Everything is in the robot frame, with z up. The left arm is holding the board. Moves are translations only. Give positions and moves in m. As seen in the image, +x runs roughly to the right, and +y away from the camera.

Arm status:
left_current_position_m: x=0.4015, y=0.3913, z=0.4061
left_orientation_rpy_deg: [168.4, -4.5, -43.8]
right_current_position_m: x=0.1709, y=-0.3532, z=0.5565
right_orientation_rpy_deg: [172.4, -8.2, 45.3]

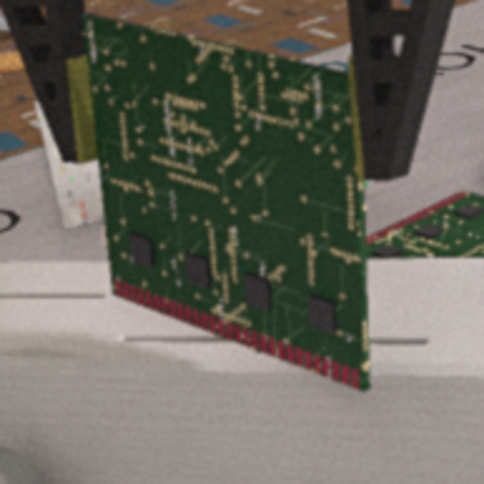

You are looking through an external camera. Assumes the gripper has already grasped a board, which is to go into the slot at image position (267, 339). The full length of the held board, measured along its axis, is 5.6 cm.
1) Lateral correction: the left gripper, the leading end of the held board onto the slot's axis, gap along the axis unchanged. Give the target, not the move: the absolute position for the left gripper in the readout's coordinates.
x=0.4075, y=0.3995, z=0.4061
